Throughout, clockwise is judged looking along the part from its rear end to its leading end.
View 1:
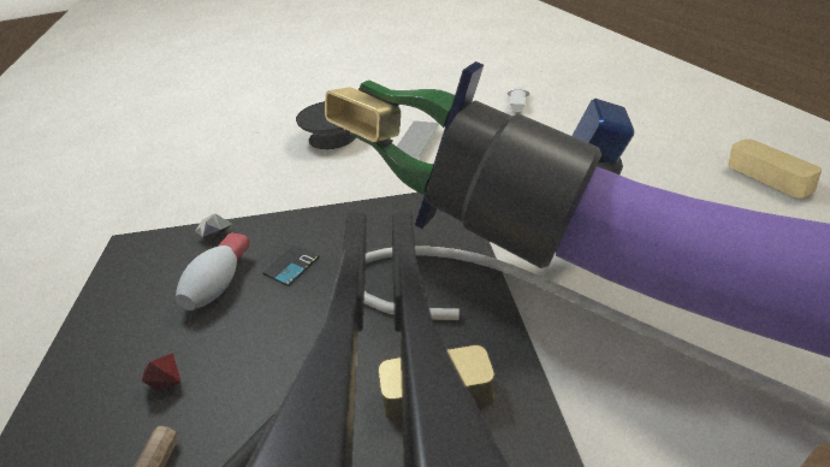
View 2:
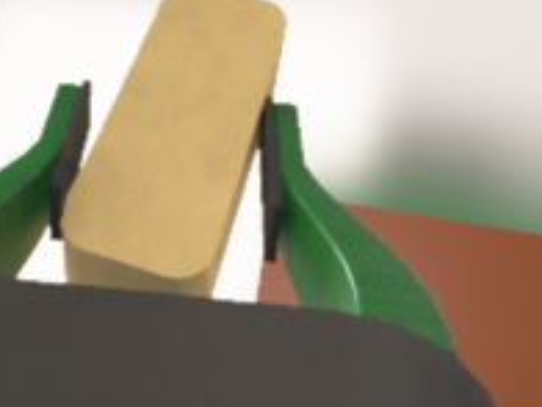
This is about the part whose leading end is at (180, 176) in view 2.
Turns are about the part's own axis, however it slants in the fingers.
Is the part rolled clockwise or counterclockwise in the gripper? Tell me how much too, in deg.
Clockwise, 13°
